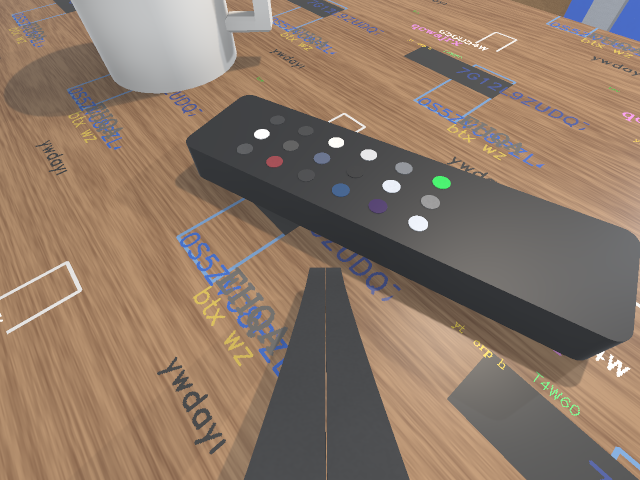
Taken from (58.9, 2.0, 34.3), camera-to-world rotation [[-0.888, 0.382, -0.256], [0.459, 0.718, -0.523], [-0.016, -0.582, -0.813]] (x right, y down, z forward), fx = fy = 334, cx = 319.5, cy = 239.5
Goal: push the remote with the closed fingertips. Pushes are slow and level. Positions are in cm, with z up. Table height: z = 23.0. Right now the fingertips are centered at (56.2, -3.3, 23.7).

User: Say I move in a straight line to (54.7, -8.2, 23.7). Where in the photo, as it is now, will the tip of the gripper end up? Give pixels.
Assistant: (303, 178)

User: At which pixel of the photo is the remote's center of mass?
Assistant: (379, 198)

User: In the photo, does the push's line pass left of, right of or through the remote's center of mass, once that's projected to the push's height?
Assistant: Left of it

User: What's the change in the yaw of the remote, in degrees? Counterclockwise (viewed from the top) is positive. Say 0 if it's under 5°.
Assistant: -14

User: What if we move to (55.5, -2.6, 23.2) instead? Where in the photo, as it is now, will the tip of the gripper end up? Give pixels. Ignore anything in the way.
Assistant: (349, 289)

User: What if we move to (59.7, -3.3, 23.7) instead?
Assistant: (233, 318)
